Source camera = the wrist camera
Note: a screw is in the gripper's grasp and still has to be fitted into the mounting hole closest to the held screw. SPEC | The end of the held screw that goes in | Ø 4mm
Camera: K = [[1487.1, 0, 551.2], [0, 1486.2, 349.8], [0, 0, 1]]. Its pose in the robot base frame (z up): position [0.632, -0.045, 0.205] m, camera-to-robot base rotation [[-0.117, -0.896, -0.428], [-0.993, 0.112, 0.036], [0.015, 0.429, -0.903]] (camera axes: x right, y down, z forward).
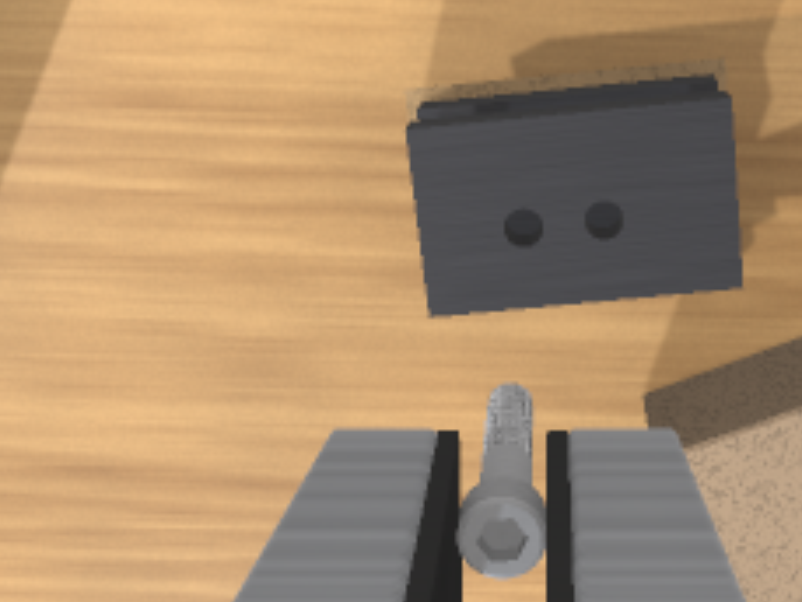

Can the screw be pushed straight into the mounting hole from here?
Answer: Yes. It's lined up and straight, so guide it straight in.
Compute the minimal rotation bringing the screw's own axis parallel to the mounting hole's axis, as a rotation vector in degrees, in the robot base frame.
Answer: [0, 0, 0]
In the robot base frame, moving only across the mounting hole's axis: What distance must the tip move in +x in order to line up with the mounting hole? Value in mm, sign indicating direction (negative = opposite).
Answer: 0.5
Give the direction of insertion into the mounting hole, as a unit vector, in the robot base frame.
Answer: [-0.14, 0.00, -0.99]
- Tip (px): (510, 403)
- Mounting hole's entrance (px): (523, 228)
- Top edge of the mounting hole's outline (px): (523, 208)
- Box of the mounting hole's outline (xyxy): [503, 208, 543, 247]
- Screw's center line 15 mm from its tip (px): (506, 469)
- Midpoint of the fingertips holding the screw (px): (504, 530)
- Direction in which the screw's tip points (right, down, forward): [-0.01, -0.30, 0.95]
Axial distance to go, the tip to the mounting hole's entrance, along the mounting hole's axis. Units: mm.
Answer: Can't tell exactly when looking along the axis: roughly 62 to 82 mm. A side view would settle it.
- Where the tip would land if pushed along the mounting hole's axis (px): (523, 231)
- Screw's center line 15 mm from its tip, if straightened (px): (505, 469)
